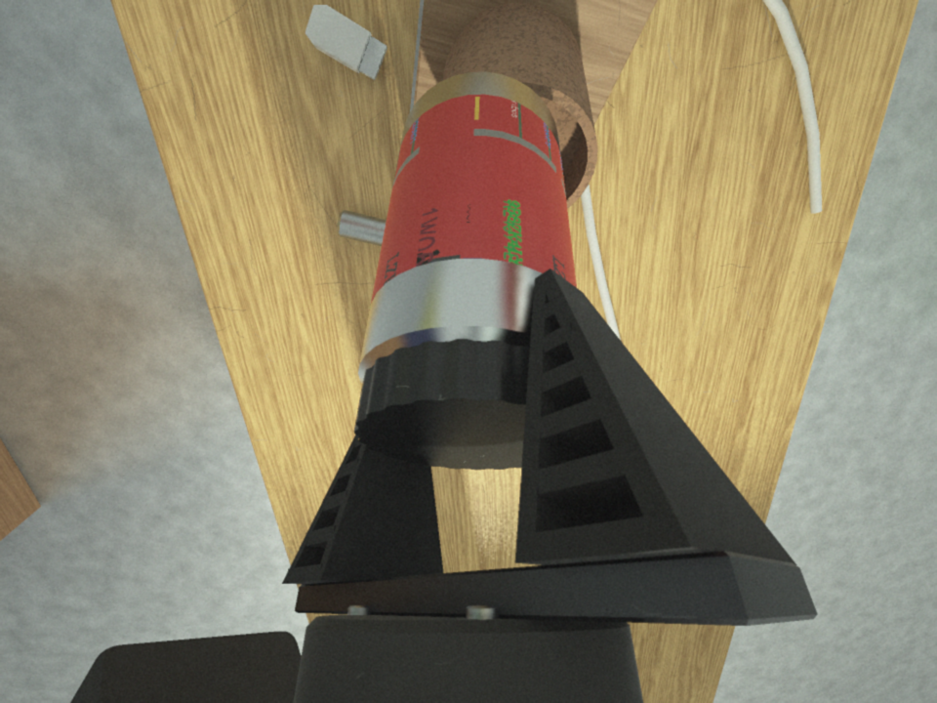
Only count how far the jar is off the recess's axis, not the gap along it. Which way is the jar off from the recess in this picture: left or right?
left

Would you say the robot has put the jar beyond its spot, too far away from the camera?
No
